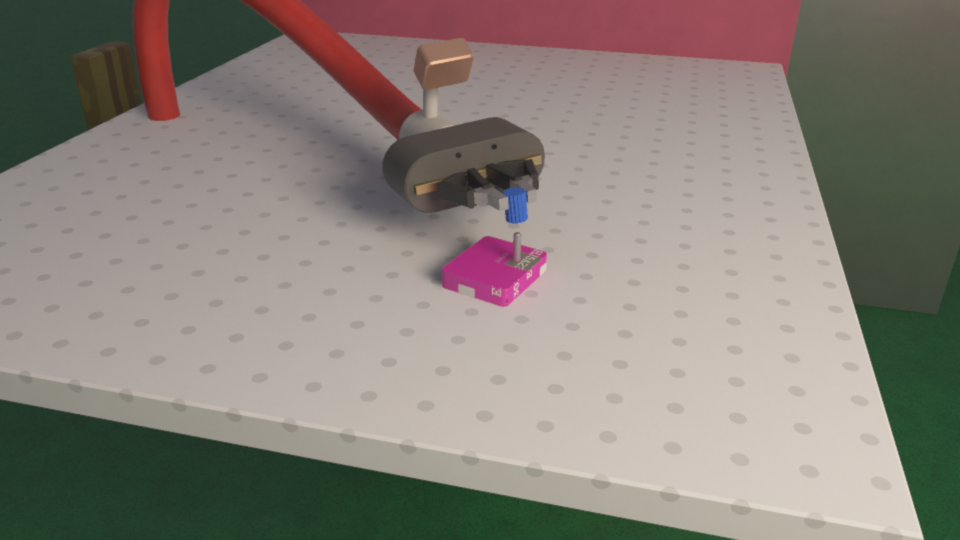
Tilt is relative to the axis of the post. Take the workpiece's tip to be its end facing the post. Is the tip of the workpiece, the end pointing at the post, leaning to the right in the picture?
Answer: Yes

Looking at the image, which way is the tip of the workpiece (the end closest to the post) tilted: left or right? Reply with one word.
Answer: right
